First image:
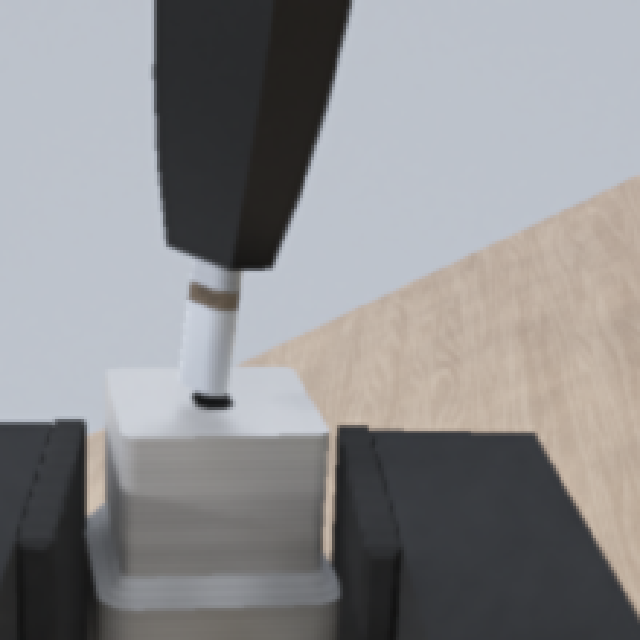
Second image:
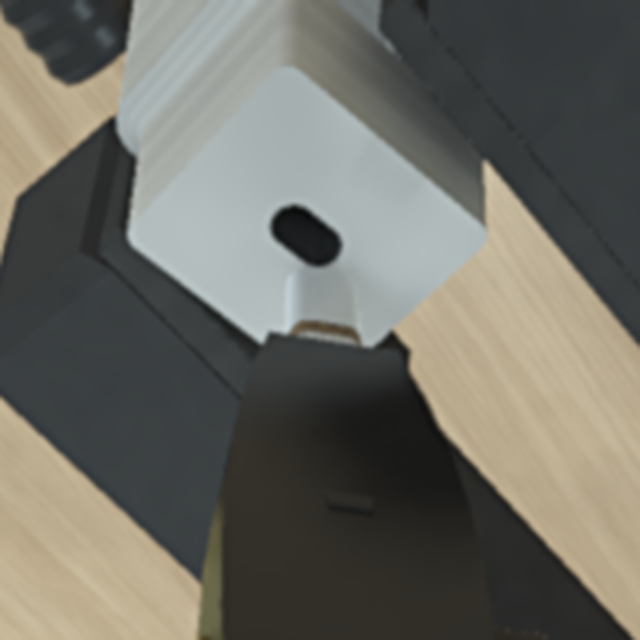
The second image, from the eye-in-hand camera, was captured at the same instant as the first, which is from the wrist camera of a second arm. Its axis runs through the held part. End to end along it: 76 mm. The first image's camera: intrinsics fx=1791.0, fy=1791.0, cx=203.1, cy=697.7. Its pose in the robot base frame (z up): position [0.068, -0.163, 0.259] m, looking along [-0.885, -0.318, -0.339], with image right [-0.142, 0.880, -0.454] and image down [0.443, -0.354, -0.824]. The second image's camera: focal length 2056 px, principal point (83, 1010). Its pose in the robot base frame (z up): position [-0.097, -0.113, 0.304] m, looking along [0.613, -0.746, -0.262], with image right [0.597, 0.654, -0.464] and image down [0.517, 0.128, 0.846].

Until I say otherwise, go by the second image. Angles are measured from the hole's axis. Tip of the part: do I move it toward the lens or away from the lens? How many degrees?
Toward the lens, 5.1°

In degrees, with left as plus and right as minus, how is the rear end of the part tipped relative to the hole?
-2.7°

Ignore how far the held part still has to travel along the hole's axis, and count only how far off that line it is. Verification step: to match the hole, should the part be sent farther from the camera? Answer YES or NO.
NO

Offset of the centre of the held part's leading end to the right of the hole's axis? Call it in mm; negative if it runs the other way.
0.9

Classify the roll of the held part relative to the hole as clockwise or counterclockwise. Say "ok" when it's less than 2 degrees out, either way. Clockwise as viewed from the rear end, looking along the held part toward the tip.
counterclockwise

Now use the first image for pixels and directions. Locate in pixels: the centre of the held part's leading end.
(202, 387)

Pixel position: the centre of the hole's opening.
(212, 400)

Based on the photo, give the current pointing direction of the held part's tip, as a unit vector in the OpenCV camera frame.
[-0.12, 0.90, 0.42]

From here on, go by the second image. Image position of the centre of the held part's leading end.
(321, 286)

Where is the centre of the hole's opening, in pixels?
(306, 236)

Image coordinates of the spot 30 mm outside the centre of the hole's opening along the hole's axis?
(286, 628)

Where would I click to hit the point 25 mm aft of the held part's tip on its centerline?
(335, 570)

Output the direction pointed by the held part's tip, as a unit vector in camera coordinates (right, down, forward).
[0.05, -0.75, 0.66]

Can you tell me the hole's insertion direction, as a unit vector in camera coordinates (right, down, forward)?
[0.09, -0.80, 0.59]

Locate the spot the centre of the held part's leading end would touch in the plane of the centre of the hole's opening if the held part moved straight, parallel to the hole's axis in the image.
(322, 269)

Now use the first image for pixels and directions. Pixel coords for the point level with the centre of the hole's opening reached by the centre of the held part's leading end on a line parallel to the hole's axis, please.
(202, 409)

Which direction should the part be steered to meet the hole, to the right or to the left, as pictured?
It should be steered to the right.

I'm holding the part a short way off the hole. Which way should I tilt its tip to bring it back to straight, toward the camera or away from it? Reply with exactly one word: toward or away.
away

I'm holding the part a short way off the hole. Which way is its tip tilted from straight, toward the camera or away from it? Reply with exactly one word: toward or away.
toward
